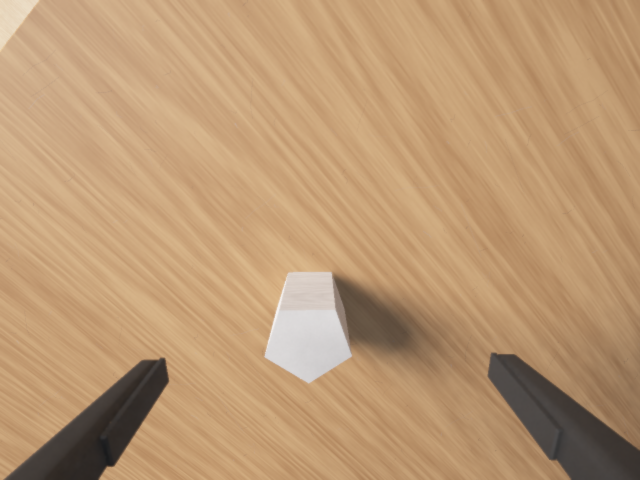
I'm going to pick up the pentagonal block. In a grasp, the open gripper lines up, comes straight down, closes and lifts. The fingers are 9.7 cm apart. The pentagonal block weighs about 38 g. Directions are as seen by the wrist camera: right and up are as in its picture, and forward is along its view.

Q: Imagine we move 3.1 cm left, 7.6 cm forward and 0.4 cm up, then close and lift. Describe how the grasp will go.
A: It's held firmly, and lifts cleanly.
